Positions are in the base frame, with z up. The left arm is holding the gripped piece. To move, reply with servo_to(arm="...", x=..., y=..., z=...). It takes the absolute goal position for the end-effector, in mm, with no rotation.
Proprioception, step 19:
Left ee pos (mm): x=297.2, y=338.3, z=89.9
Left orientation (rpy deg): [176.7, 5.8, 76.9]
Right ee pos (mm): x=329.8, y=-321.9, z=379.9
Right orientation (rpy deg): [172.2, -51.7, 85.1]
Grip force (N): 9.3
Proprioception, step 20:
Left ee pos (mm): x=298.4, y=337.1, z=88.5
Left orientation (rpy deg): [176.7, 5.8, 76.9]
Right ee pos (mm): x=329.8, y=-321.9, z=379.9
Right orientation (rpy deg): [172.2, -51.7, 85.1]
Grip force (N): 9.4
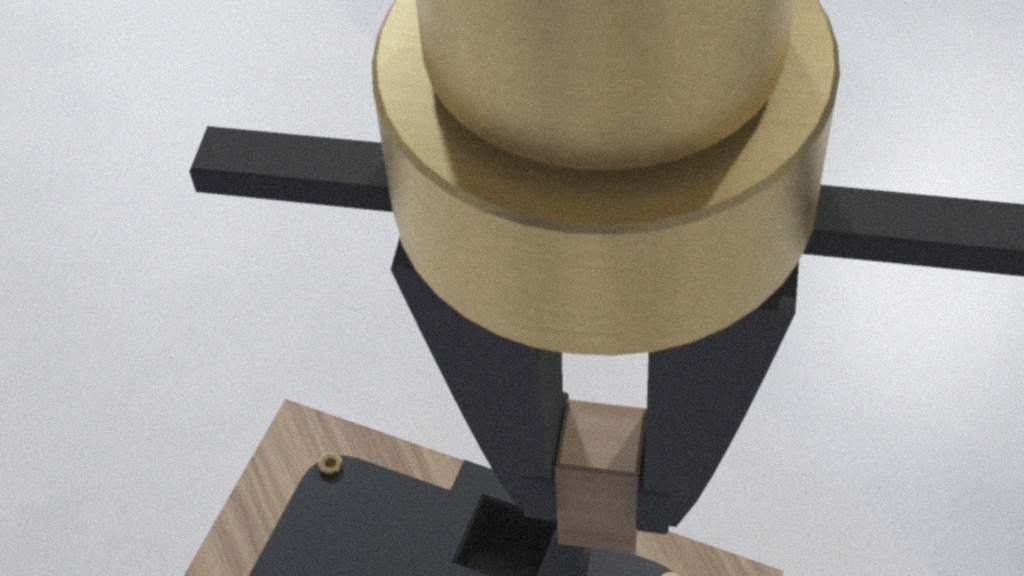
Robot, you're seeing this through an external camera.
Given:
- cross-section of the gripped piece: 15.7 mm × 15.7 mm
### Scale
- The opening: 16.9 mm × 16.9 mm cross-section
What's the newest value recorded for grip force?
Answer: 9.4 N
